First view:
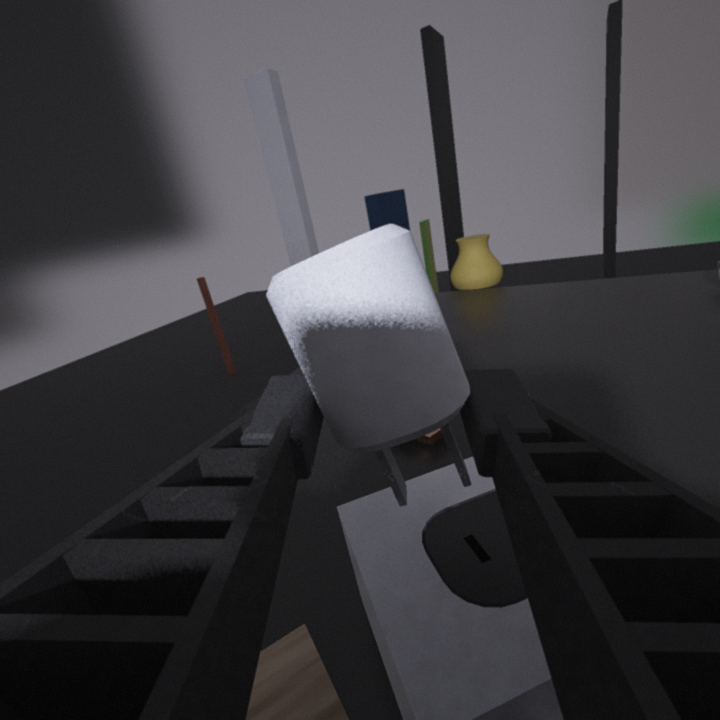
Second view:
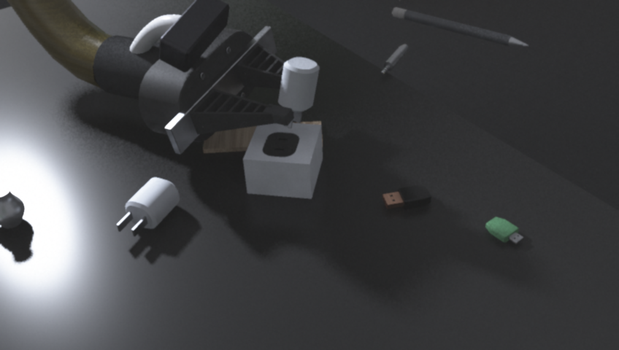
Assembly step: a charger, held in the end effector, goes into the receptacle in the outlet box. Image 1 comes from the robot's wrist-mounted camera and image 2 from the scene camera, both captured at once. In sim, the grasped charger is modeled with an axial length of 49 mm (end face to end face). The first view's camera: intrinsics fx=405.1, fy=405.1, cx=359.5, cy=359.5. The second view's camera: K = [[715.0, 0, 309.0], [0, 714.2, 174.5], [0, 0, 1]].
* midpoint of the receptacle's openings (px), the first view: (505, 536)
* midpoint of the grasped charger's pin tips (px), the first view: (434, 487)
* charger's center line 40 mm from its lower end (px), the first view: (352, 297)
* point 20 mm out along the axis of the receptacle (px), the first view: (497, 450)
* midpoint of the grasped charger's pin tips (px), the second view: (292, 124)
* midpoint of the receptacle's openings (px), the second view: (281, 144)
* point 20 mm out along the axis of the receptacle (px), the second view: (279, 121)
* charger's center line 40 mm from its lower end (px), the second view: (300, 74)
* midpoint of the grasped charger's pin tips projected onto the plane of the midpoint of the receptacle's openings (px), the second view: (292, 136)
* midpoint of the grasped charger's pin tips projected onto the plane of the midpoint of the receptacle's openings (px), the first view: (441, 531)
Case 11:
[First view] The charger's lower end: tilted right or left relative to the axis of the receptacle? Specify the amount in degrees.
right, 13°
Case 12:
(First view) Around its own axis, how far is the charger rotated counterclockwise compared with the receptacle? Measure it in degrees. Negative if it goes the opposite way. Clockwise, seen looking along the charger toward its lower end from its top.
-20
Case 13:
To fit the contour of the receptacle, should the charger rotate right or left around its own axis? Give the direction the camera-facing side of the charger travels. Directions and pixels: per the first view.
right
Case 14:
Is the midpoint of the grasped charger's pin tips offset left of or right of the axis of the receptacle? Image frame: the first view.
left
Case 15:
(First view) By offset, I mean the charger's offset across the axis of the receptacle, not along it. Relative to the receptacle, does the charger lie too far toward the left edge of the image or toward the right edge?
It lies too far toward the left edge.
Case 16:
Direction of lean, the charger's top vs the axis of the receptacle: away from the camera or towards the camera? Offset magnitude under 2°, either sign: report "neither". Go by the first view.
away
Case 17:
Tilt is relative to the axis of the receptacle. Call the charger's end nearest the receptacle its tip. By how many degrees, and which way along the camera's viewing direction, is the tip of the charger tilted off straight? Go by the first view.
5° toward the camera
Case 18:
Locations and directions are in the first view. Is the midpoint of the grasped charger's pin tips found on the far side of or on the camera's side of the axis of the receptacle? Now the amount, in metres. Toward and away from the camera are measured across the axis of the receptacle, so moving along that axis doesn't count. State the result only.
far side, 0.0015 m
